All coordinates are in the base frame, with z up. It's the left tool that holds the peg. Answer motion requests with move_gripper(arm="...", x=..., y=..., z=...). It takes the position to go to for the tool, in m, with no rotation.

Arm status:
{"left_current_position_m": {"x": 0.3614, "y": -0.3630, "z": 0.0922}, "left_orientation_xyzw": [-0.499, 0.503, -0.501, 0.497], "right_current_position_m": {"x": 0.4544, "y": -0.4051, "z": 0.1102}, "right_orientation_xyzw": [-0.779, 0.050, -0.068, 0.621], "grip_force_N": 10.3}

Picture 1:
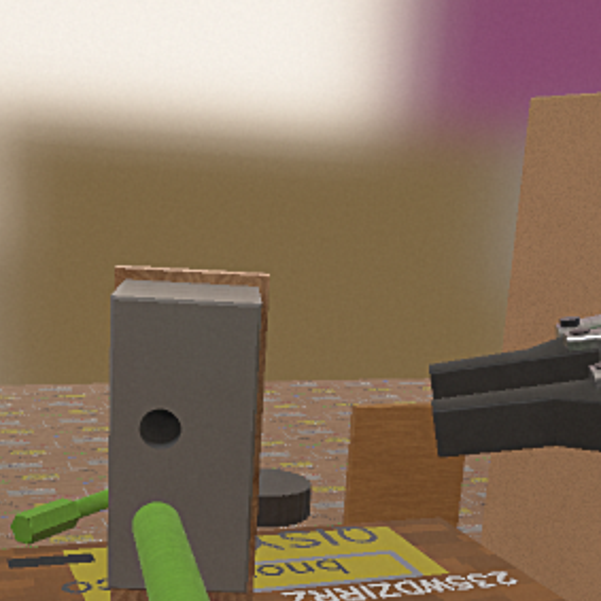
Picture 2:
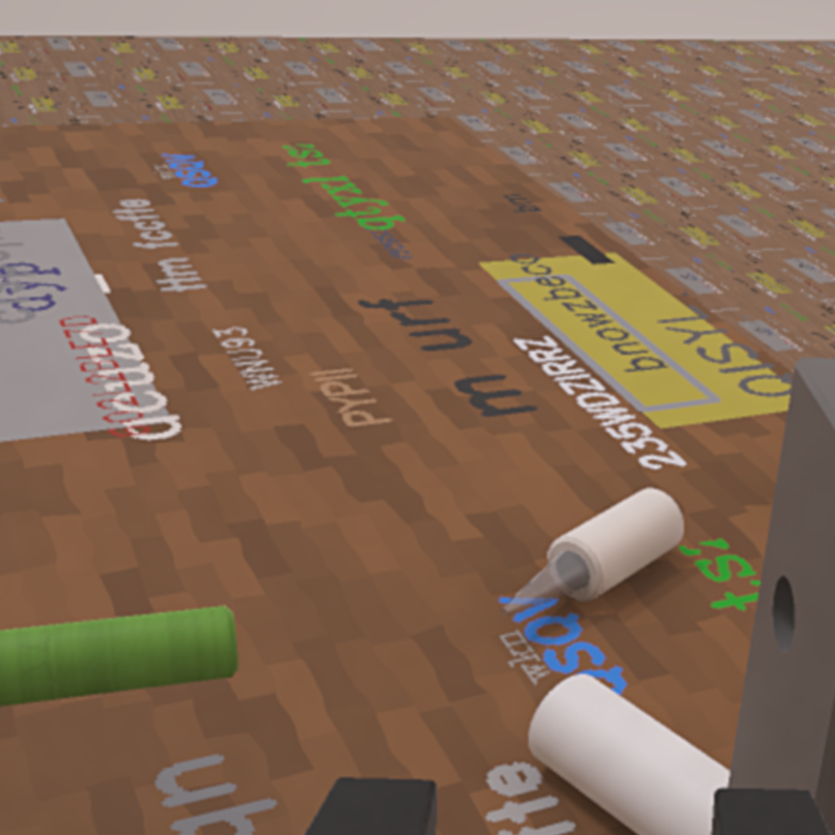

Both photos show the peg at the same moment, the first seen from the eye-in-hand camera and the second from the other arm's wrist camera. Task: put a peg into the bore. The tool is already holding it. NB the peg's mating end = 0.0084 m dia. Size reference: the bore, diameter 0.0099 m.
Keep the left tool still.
move_gripper(arm="left", x=0.3614, y=-0.3630, z=0.0922)
